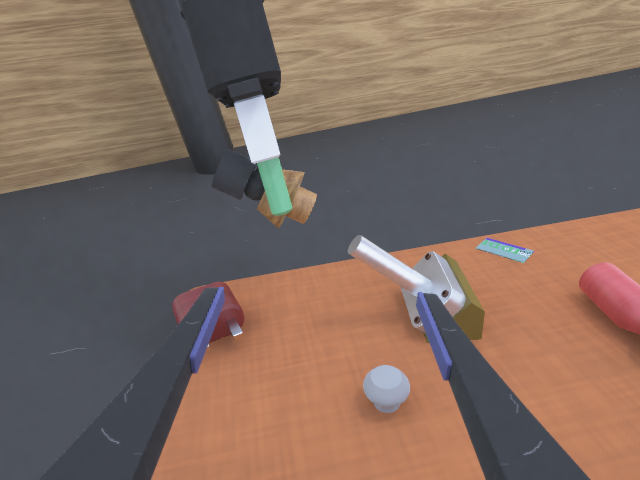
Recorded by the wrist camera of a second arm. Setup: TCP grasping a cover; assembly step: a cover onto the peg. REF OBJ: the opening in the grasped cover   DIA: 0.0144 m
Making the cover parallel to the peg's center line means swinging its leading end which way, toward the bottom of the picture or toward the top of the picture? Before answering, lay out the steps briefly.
Leading end at [310, 209]
50 mm back along its center line: [232, 173]
If it were straight, that would be at [238, 162]
The difference has a component of 12.7 px toward the bottom of the picture
At about 1.75 px/mm, that's 12.7 / 1.75 = 7.3 mm
Its rear end leans asin(7.3 / 50) = 8° that way, so its leading end points toward the top of the picture
=> down

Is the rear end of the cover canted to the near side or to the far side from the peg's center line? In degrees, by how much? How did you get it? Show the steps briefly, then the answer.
If it were straight, the cover would be seen about 77° from end-on
It's seen about 83° from end-on
Its rear end leans 83 - 77 = 6° to the far side, so its leading end points to the near side
=> 6 degrees to the far side
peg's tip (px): [354, 244]
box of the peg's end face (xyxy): [347, 234, 361, 253]
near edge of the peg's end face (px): [357, 246]
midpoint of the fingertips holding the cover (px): [282, 208]
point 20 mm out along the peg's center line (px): [328, 227]
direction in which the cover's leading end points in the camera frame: [0.90, 0.40, 0.15]
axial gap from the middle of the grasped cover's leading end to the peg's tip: 35.6 mm
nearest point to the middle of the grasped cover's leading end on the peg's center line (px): [307, 213]
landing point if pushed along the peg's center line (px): [357, 239]
